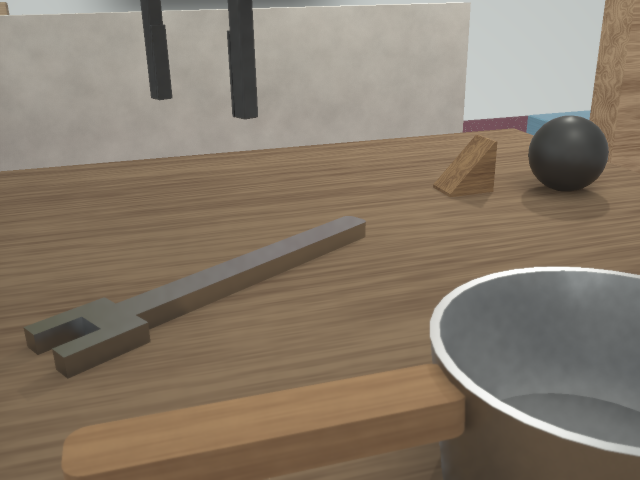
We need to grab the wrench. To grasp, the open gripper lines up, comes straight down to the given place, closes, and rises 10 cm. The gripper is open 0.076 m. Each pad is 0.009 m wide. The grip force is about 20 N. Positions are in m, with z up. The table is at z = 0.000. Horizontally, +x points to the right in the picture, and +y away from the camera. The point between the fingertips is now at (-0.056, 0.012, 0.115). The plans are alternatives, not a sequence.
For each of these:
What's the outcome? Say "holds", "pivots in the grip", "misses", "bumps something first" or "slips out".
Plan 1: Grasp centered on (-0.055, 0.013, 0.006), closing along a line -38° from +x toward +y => holds
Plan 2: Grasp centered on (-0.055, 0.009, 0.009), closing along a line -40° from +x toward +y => holds
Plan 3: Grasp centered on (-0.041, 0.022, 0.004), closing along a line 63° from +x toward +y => bumps something first
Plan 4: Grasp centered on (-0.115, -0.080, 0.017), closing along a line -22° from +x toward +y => misses
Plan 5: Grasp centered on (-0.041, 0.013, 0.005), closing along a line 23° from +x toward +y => bumps something first
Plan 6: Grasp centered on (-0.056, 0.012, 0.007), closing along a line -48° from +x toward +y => holds
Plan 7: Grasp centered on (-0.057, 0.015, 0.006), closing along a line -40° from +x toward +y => holds
